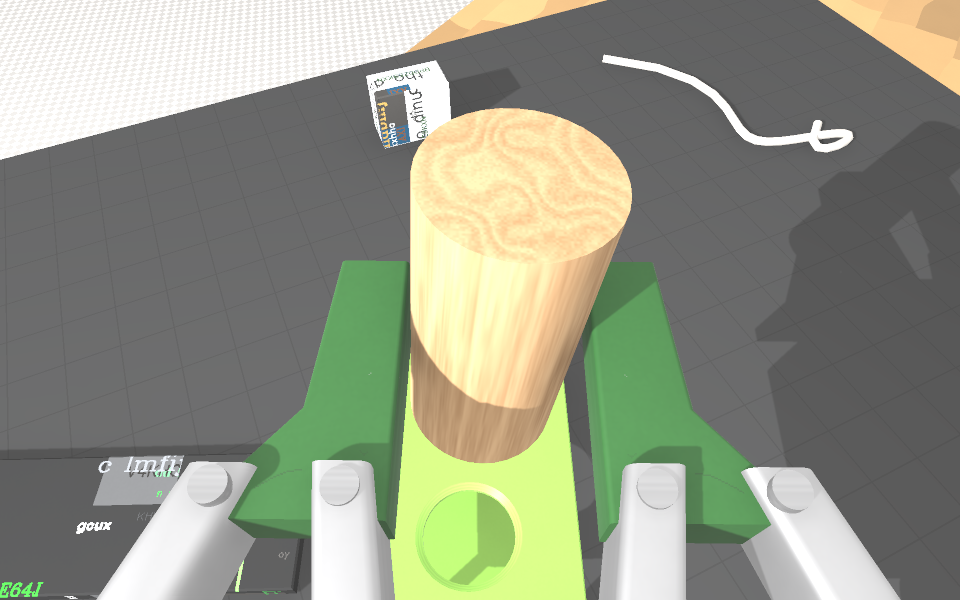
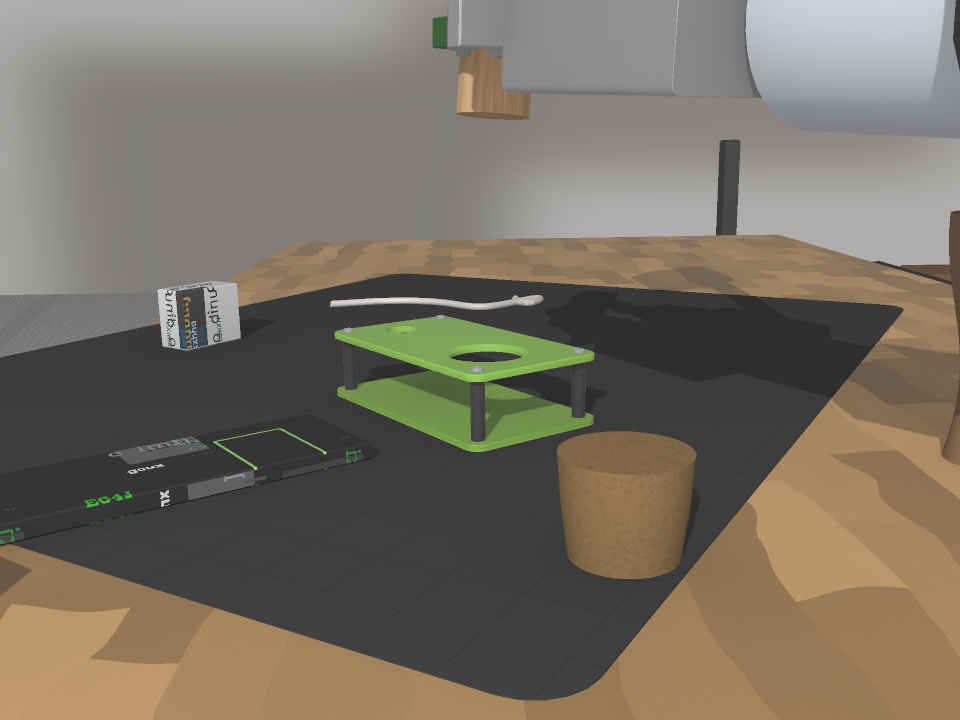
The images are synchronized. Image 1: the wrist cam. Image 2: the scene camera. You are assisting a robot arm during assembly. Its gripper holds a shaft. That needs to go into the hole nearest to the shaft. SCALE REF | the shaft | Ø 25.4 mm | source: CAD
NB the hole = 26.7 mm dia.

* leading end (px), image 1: [480, 396]
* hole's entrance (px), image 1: [468, 534]
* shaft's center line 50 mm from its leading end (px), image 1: [518, 198]
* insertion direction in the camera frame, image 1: [0.01, 0.59, 0.81]
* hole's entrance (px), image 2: [486, 352]
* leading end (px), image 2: [492, 116]
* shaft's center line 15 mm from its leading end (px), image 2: [495, 71]
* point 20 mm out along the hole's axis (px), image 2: [485, 298]
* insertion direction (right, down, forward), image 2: [0.01, 0.98, 0.22]
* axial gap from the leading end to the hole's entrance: 83 mm
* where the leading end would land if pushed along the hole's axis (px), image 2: [495, 350]
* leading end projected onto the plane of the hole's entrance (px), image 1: [483, 533]
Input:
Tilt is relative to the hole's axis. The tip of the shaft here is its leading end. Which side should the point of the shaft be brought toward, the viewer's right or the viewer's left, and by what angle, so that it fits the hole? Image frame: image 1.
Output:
The viewer's right, 6°
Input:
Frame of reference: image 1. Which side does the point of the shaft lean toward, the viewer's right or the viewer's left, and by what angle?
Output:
The viewer's left, 6°
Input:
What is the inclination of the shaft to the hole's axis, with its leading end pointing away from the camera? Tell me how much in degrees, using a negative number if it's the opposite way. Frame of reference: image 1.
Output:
0
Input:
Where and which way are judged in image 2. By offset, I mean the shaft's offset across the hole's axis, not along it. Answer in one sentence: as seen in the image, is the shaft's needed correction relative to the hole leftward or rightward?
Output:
Its needed correction is leftward.
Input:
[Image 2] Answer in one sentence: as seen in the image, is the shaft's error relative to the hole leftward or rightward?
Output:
Its error is rightward.
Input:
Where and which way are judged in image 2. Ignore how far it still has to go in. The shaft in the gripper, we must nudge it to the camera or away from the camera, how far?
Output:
To the camera, 3 mm.
